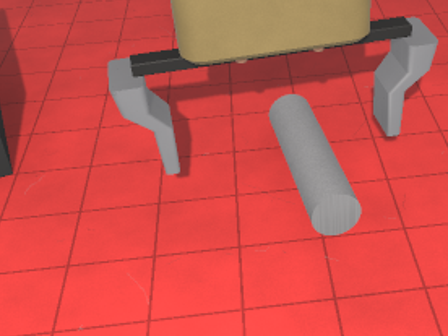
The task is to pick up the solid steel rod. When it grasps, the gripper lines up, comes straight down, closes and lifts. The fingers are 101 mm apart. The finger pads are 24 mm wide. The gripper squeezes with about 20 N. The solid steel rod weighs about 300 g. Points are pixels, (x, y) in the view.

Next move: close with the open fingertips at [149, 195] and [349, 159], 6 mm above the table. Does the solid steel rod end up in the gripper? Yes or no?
Yes
